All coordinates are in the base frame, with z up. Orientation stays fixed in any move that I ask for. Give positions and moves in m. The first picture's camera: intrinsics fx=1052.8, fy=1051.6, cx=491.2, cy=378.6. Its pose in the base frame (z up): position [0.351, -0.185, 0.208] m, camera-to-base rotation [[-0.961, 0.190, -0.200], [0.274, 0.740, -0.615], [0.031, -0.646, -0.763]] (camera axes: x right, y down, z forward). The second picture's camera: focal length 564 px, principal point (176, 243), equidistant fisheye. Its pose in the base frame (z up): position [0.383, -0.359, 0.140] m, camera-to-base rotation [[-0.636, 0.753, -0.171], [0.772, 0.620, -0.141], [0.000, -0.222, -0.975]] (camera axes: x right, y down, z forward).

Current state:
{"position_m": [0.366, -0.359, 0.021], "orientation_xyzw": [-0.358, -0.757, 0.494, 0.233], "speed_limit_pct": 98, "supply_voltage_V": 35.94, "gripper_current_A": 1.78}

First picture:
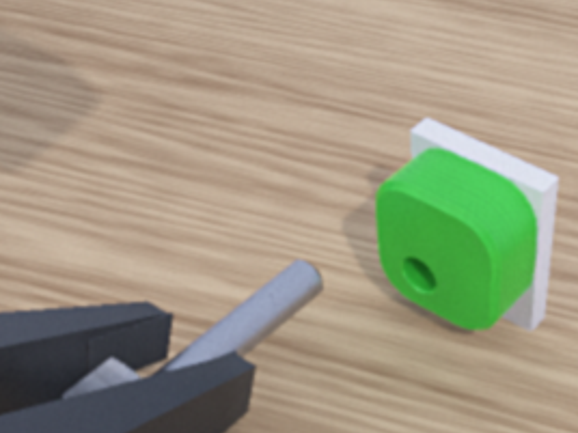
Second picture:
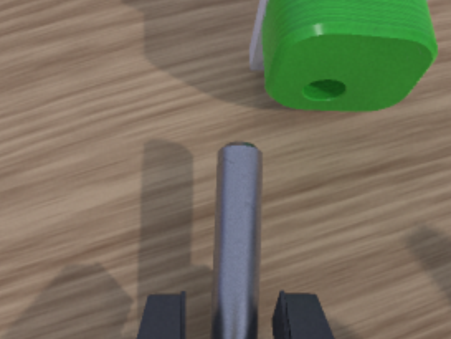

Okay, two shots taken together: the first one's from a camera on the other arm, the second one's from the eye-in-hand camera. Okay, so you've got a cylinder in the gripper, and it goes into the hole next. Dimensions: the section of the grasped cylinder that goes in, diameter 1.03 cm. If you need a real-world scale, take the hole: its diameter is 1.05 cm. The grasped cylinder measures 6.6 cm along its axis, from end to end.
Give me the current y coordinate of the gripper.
-0.359
